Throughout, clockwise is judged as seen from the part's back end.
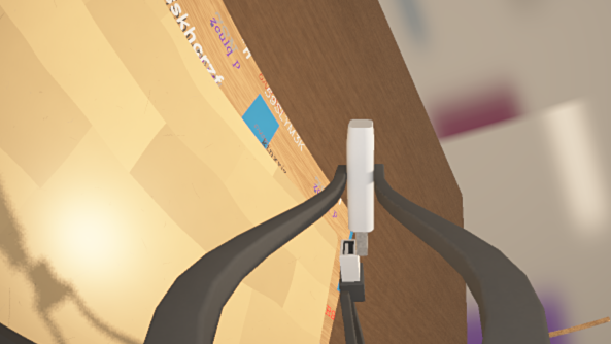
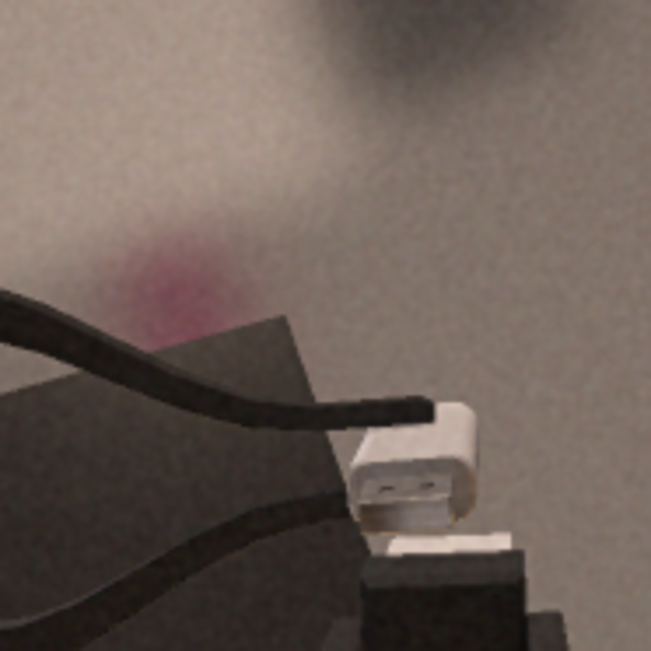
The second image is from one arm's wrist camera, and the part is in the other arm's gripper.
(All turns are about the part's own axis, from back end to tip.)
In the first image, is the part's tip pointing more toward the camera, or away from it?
Away
